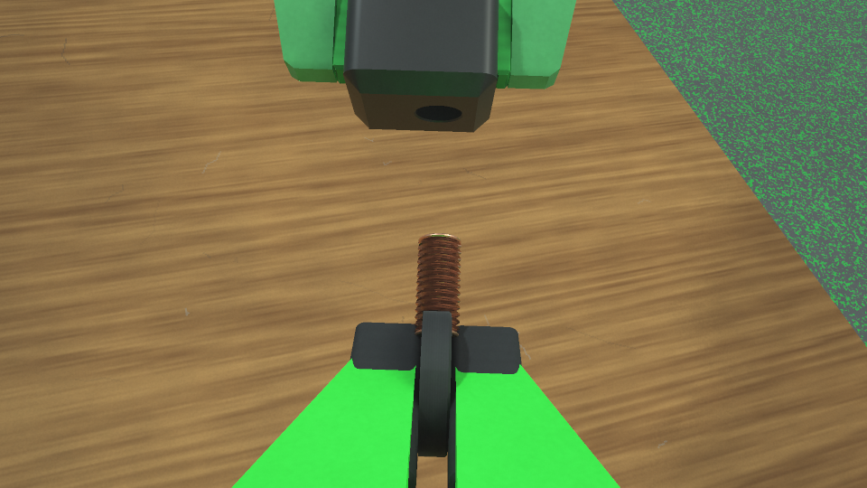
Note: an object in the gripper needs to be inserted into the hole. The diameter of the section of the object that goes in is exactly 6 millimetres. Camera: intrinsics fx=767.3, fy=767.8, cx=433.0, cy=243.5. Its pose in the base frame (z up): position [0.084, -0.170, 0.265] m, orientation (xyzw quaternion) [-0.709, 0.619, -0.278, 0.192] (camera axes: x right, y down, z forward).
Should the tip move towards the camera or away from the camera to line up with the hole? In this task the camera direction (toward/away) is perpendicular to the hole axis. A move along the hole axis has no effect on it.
away

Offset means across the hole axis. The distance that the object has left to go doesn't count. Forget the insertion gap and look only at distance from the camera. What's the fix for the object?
Move it away from the camera.

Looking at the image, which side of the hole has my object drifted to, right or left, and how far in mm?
Right, 0.8 mm

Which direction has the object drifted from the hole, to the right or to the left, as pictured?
It has drifted to the right.

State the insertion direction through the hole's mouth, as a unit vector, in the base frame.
[0.87, 0.11, 0.47]

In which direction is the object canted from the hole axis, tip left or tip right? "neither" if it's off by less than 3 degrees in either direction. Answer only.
neither

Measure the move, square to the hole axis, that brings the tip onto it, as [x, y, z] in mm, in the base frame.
[0.7, 0.6, -1.5]

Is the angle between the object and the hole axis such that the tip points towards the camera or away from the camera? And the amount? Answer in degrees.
away, 9 degrees

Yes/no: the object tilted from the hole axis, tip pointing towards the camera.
no

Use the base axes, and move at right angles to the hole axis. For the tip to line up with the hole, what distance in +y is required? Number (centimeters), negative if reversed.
+0.06
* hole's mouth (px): (438, 114)
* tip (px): (439, 240)
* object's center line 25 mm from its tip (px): (433, 428)
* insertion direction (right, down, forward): [0.03, -0.98, 0.18]
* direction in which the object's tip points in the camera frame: [0.03, -0.94, 0.34]

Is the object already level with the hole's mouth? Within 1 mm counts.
no
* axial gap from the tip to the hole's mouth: 1.84 cm
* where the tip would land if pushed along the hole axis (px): (444, 110)
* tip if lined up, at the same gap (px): (434, 241)
